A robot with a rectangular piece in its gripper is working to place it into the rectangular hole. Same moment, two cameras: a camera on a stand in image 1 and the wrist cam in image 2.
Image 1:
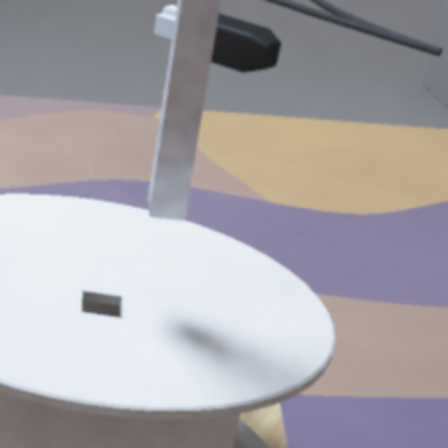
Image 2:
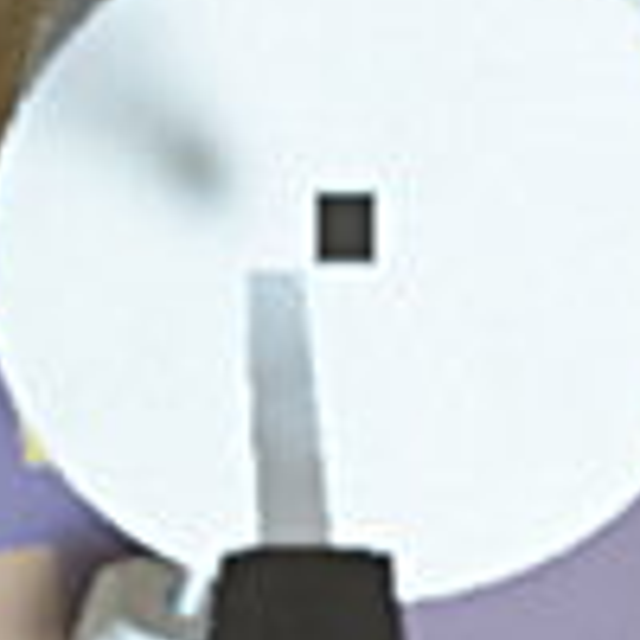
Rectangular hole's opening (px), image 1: (102, 303)
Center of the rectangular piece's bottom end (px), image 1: (165, 211)
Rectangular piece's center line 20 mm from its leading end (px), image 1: (184, 89)
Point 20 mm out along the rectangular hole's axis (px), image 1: (122, 188)
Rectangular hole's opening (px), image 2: (344, 229)
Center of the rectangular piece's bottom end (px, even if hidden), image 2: (274, 302)
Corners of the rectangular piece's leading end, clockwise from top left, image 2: (249, 271), (298, 270), (298, 334), (250, 335)
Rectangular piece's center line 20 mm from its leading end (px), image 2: (281, 395)
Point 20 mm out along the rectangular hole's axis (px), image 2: (350, 316)
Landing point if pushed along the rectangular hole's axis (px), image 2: (274, 227)
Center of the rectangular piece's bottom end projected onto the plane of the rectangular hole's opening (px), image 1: (146, 311)
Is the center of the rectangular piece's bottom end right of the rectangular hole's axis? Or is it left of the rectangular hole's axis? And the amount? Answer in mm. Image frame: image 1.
7.0 mm right
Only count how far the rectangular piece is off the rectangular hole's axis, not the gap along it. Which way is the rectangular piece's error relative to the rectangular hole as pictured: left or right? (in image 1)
Right
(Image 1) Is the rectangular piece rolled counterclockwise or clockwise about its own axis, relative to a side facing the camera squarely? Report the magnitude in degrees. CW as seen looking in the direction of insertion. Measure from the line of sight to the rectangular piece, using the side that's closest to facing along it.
4.6 degrees counterclockwise
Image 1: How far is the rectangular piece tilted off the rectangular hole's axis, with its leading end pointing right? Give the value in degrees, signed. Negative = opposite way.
1.8
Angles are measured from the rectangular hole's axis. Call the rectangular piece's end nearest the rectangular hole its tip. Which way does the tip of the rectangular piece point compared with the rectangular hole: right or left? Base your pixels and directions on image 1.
Right
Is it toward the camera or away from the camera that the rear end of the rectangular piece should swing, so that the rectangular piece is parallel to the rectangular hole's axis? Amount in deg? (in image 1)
2.6 degrees away
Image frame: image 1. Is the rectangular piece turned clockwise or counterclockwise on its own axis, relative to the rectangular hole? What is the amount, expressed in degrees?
0.0 degrees
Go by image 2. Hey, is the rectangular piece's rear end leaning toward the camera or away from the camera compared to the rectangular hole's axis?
Toward
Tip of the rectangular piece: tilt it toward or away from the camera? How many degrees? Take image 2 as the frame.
Toward, 2.4°
